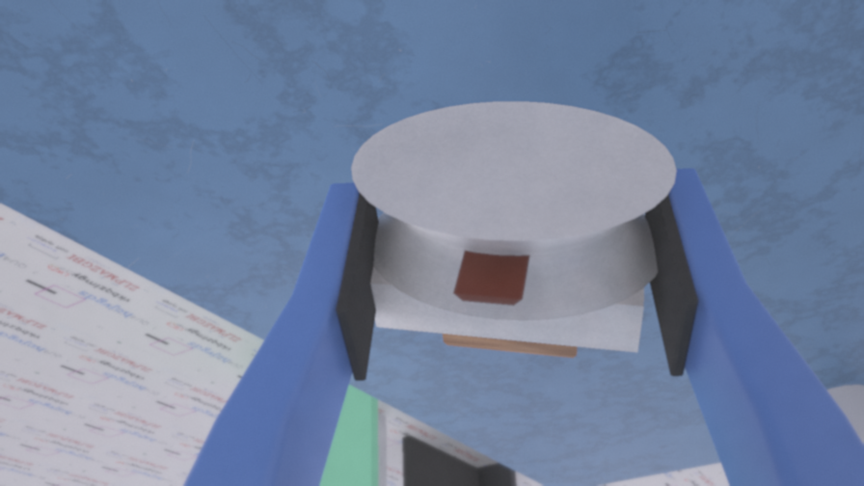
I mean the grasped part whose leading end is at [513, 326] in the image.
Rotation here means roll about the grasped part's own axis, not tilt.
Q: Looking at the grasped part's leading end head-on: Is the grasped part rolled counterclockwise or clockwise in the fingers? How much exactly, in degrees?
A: counterclockwise, 8.9 degrees
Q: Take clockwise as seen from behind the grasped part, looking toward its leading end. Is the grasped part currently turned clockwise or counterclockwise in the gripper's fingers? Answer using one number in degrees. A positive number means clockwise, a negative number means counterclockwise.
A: 8.9
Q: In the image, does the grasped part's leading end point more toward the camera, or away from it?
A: away
